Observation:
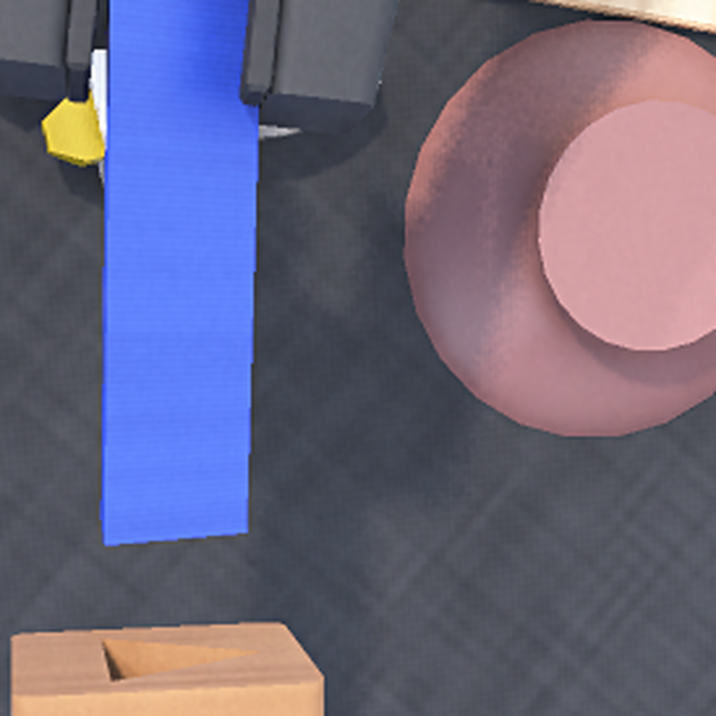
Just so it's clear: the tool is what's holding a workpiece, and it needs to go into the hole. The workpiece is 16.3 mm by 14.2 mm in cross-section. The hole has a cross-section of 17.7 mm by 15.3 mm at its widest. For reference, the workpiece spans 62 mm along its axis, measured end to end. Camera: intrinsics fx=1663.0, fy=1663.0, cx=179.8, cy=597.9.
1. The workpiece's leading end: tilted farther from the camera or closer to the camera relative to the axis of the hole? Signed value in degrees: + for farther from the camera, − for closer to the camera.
0
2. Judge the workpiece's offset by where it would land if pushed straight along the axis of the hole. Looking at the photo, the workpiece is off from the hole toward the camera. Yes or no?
No
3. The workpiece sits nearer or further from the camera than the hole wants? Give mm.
Further, 4.4 mm.
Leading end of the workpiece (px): [150, 531]
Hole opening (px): [158, 656]
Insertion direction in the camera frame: [0.02, 0.98, 0.20]
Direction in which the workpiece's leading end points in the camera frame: [-0.02, 0.98, 0.20]
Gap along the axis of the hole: 11.5 mm
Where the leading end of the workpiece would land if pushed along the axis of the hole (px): [153, 646]
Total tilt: 3°
